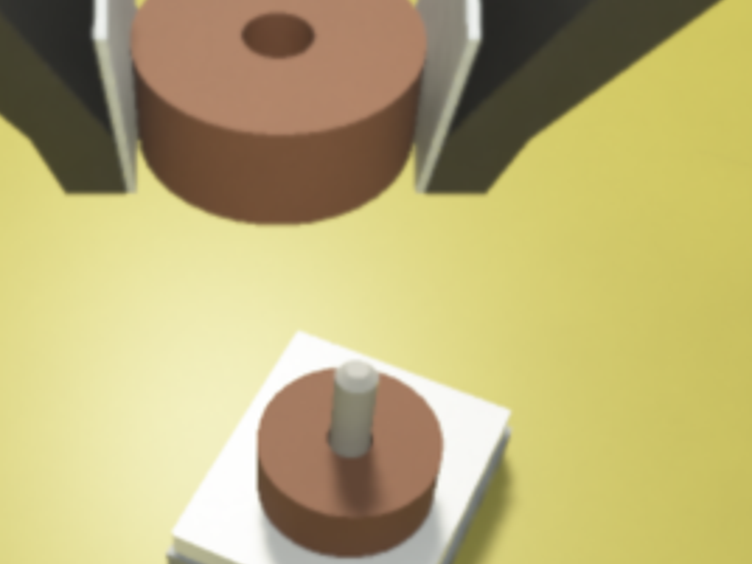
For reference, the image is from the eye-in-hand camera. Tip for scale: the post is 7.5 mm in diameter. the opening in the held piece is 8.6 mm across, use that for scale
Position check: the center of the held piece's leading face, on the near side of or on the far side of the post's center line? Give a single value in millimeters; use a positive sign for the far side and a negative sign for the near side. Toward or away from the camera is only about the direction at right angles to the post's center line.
-16.6

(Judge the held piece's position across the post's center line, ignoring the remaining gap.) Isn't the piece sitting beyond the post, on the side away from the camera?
No

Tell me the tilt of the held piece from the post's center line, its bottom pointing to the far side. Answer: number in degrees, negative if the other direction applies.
0

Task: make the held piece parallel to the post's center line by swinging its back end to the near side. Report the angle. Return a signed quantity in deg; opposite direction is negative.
0

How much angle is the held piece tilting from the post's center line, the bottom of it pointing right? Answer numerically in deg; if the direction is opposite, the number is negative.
0

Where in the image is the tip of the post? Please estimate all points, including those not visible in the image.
[357, 369]

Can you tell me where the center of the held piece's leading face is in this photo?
[275, 130]

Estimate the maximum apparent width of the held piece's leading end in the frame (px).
275 px

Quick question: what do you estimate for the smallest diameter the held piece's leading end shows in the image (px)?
184 px

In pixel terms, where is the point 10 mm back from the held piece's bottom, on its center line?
[277, 64]

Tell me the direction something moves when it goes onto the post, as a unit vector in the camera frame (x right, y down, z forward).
[0.00, 0.59, 0.81]

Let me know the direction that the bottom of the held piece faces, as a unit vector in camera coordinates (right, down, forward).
[0.00, 0.59, 0.81]

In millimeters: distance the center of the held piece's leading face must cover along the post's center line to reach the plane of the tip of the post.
65.2 mm

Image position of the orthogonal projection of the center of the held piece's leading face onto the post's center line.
[393, 53]

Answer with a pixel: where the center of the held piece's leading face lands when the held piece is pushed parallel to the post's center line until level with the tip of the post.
[266, 440]

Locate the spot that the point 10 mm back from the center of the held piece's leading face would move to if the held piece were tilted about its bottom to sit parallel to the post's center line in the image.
[277, 64]
